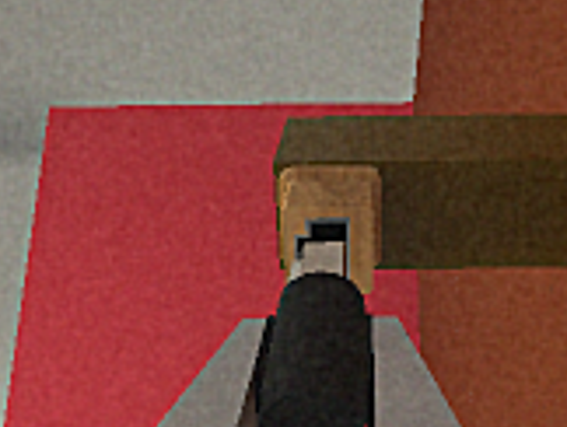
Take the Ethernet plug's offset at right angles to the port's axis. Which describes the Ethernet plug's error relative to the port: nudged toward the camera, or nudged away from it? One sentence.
It's nudged toward the camera.
